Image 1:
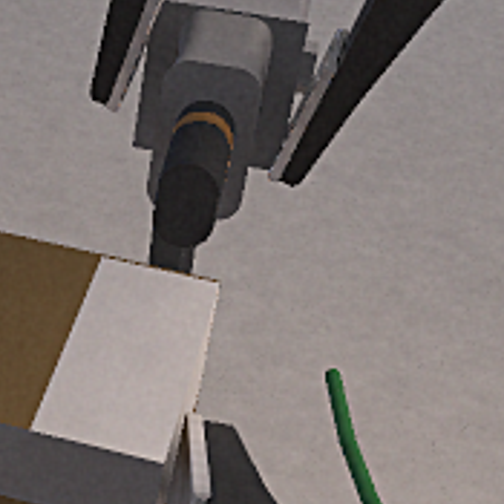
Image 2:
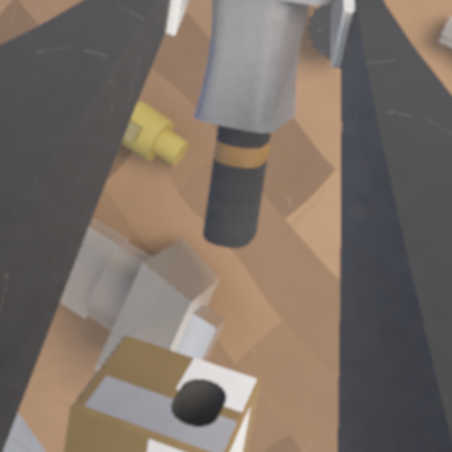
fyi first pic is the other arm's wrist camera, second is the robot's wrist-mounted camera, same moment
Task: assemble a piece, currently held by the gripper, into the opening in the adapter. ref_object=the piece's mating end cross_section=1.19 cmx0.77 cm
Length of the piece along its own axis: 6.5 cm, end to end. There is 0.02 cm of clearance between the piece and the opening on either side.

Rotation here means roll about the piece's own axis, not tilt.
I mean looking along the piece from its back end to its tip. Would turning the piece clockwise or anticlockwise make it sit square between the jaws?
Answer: Anticlockwise
